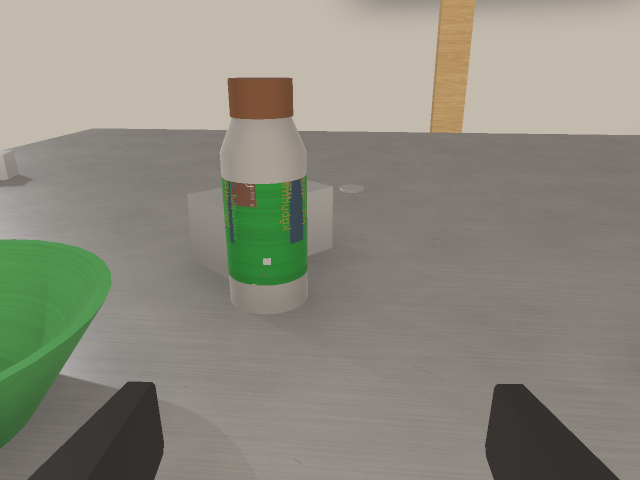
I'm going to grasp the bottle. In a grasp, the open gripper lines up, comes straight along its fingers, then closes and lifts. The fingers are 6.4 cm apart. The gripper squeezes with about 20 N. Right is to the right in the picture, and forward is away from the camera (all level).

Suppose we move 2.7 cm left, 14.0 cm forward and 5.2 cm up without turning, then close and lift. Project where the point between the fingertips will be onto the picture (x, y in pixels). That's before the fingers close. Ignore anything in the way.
[259, 92]

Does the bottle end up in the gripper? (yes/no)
yes

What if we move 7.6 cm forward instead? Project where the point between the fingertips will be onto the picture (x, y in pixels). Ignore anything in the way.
[322, 261]

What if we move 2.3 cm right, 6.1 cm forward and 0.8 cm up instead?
[396, 256]

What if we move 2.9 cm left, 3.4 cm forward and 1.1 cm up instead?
[209, 287]

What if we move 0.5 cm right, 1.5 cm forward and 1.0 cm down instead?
[347, 407]

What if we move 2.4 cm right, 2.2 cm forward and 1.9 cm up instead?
[432, 276]

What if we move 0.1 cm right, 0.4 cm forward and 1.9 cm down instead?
[329, 474]

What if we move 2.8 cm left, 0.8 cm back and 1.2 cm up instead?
[162, 393]
